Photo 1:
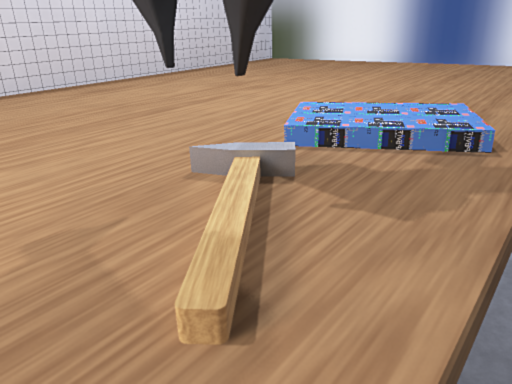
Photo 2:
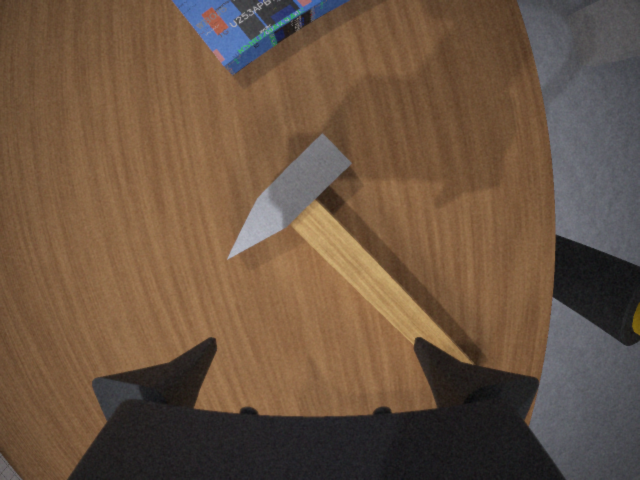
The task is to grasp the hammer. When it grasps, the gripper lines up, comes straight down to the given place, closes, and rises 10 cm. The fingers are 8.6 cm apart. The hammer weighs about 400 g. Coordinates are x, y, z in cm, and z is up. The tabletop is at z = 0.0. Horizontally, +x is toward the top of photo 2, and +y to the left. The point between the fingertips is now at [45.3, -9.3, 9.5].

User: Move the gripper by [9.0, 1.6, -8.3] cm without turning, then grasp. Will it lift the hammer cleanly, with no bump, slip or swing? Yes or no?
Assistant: No
